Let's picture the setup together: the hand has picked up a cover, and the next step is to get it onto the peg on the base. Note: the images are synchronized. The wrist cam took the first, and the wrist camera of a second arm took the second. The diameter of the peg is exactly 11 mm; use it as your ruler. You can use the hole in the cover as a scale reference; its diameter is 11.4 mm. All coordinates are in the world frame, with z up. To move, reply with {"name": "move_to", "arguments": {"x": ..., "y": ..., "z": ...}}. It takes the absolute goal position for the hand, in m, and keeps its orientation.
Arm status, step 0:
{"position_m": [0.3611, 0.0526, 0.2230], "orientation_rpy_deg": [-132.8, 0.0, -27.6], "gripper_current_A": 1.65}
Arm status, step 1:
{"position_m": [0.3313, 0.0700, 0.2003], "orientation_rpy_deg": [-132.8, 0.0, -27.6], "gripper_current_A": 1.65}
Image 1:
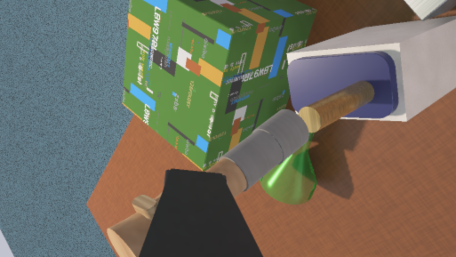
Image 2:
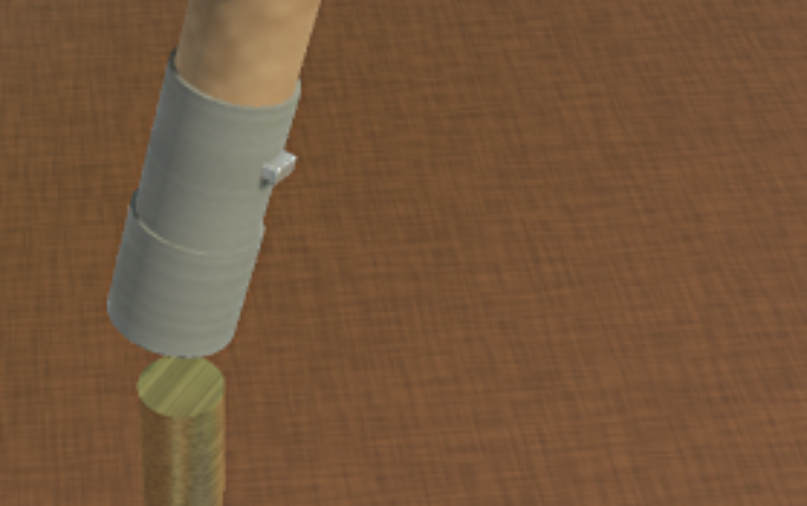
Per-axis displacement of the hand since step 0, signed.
[-0.0298, 0.0174, -0.0227]

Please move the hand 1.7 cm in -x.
{"name": "move_to", "arguments": {"x": 0.3143, "y": 0.0700, "z": 0.2003}}
